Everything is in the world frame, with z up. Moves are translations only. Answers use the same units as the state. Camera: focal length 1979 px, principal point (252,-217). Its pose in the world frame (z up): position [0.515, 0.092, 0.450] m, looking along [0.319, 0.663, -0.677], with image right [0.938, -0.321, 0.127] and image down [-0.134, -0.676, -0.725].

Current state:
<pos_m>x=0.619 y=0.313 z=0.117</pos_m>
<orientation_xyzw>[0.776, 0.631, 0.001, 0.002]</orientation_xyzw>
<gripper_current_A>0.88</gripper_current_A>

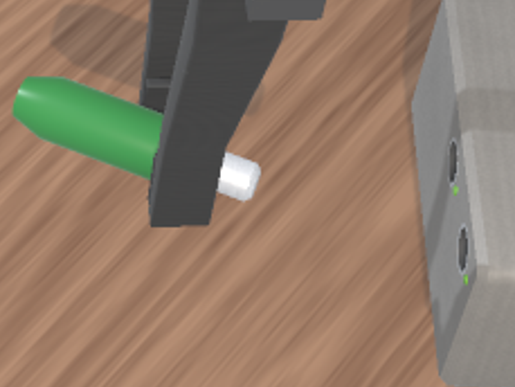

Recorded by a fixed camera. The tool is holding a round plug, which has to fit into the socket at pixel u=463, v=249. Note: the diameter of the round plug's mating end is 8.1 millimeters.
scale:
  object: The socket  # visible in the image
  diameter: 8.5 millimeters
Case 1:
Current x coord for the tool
0.619 m

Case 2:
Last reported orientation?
[0.776, 0.631, 0.001, 0.002]
